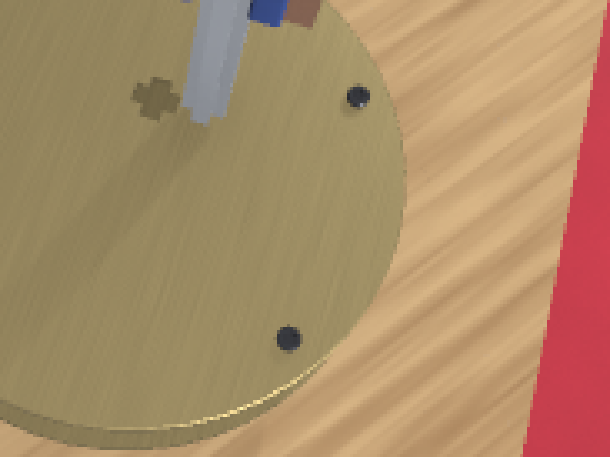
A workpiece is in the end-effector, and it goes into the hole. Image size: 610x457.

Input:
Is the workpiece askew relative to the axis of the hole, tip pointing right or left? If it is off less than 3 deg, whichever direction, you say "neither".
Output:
neither

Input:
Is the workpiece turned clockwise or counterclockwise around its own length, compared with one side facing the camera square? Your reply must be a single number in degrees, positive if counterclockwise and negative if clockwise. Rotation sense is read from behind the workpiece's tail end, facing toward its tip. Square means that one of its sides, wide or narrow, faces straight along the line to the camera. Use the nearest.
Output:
-5

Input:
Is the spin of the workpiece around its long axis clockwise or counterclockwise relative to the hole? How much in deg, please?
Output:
1 deg counterclockwise

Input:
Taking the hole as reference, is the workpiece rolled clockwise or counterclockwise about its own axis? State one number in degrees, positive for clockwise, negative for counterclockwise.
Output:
-1

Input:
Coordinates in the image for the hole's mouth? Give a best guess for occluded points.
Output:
(155, 98)

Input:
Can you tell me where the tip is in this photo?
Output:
(204, 105)

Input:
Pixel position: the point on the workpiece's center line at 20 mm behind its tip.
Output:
(214, 62)

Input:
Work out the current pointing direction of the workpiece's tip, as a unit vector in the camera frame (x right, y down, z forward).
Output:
[0.01, 0.42, 0.91]

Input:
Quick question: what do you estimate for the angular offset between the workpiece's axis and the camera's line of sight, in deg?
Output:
27

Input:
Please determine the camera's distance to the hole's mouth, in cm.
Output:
25.3 cm

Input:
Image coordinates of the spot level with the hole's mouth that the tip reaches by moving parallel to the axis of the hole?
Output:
(203, 110)

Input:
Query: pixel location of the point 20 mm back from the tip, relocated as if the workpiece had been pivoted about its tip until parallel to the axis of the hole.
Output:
(215, 62)

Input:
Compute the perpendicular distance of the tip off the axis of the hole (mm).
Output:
11.1
